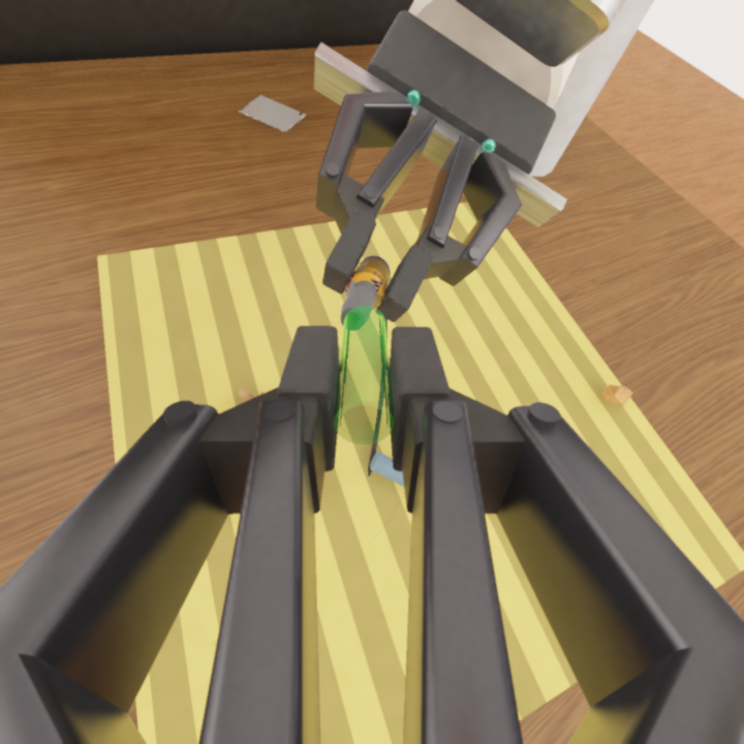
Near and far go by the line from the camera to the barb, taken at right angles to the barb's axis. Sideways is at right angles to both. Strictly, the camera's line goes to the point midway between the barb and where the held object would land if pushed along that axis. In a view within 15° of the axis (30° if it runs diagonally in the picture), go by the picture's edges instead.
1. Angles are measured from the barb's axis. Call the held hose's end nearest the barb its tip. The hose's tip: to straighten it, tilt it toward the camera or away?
Away, by 6°.

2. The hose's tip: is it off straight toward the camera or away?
Toward, by 6°.

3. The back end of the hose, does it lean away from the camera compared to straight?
Yes

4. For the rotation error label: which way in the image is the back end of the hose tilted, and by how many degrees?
Right, 9°

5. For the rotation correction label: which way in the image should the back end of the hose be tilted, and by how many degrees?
Left, 9°

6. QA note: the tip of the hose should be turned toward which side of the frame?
Right

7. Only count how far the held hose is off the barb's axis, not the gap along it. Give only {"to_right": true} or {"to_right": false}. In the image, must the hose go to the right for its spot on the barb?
{"to_right": false}
